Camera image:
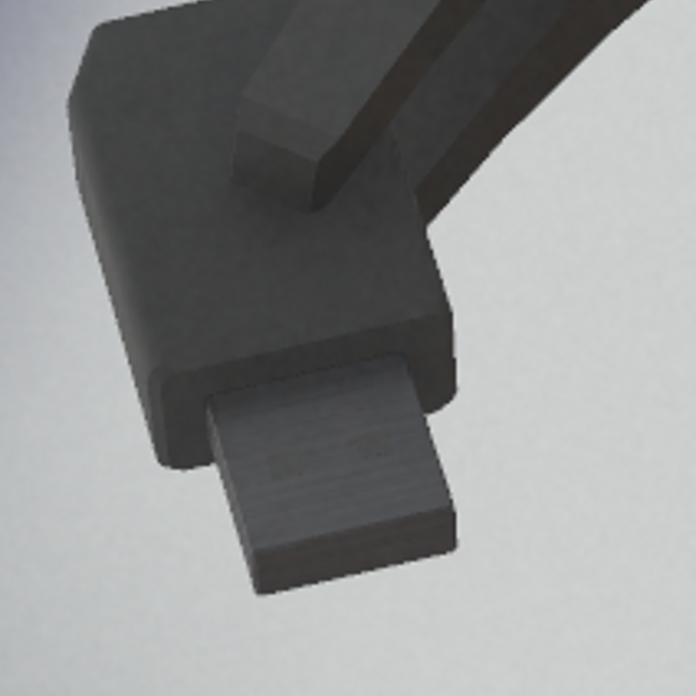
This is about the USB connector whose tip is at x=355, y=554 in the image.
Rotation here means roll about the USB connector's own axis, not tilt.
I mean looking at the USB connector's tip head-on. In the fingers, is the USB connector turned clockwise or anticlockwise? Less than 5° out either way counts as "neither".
Anticlockwise

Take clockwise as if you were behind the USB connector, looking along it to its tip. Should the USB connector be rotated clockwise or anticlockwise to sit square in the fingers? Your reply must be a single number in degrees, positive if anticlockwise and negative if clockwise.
10

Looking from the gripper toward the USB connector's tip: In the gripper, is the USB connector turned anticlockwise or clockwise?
Clockwise

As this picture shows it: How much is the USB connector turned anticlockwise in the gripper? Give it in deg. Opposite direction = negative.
10
